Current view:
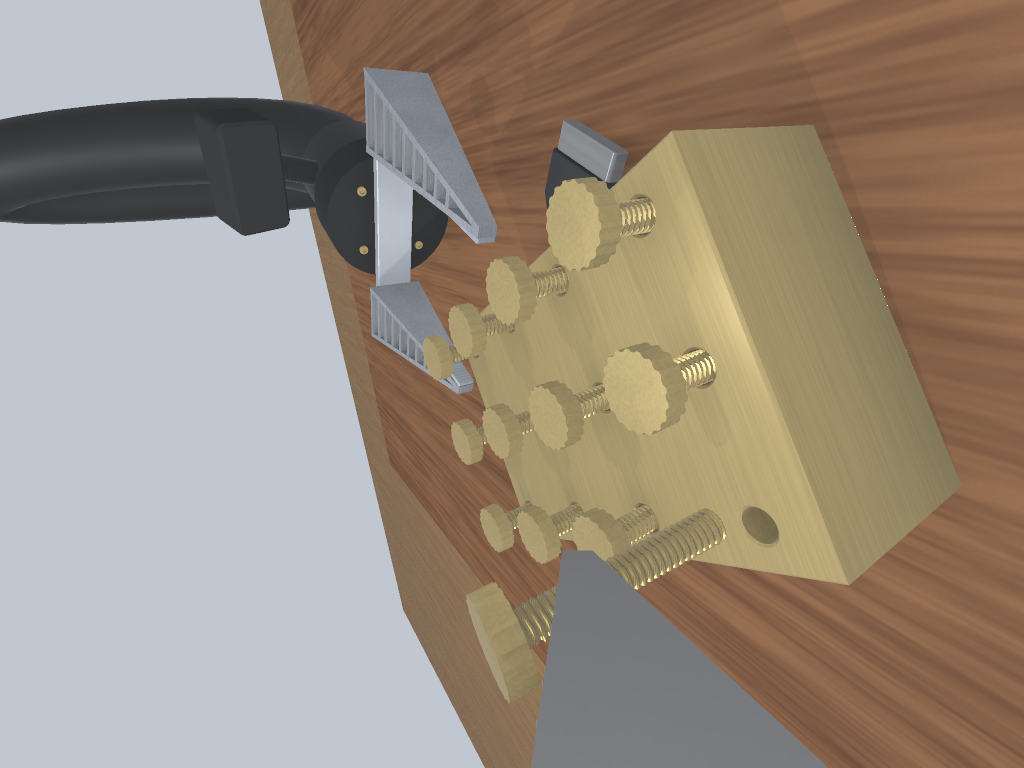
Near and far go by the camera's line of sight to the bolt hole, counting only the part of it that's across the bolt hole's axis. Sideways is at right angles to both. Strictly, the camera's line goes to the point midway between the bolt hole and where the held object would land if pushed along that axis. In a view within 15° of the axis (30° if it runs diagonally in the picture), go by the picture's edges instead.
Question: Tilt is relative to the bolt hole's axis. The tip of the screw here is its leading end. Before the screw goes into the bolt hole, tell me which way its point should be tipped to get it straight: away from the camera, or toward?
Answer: Away
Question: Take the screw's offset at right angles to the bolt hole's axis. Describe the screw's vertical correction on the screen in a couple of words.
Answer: Move it down
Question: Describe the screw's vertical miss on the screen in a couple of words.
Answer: Too far up
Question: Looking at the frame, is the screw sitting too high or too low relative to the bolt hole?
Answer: Too high
